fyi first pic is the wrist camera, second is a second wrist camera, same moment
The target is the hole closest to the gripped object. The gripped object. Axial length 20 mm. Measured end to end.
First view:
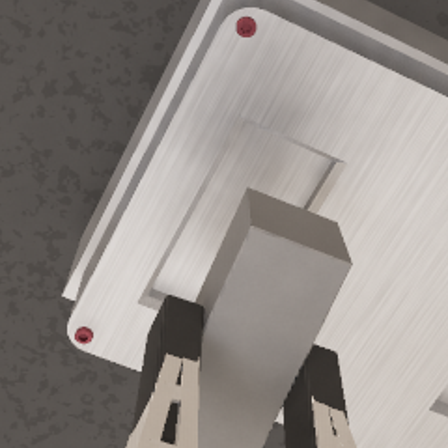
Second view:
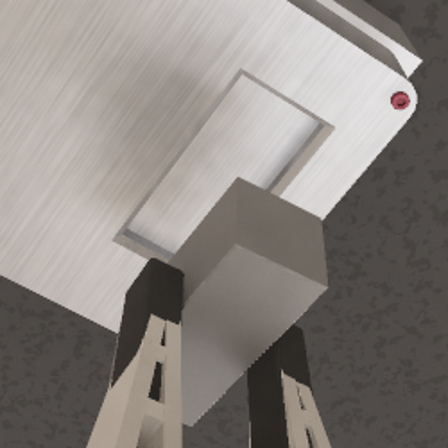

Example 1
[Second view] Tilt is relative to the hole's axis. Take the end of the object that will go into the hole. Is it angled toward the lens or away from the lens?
Toward the lens
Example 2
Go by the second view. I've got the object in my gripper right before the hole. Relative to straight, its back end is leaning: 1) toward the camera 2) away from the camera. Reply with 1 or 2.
2
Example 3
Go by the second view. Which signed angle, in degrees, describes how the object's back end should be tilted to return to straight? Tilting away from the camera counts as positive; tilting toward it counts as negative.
-8.5°
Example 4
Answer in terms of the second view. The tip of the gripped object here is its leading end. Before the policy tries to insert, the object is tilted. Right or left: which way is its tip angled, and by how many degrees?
Right, 3.1 degrees
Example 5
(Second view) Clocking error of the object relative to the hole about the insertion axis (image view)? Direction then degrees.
CCW 2.8 deg
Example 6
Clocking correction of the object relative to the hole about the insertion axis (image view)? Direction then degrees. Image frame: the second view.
CW 2.8 deg
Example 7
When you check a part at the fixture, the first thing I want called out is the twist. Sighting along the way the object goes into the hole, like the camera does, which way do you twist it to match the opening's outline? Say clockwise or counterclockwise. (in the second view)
clockwise
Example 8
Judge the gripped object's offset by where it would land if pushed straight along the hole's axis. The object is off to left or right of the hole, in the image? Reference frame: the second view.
Left
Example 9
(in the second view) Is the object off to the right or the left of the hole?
It's off to the left.
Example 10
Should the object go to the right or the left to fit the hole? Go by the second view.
It should go to the right.
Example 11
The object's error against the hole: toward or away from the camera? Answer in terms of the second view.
Away
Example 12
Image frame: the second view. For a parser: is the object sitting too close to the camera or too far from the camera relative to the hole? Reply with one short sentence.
It is too far from the camera.
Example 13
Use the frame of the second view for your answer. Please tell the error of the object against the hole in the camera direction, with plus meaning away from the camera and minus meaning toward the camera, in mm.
+2 mm
